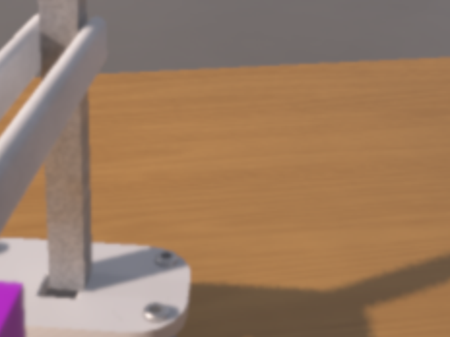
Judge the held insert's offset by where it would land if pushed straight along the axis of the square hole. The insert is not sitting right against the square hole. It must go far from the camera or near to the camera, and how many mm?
Near to the camera, by 1 mm.
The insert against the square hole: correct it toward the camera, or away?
toward the camera
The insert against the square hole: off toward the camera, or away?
away
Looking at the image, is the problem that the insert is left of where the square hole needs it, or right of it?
It's right of it.
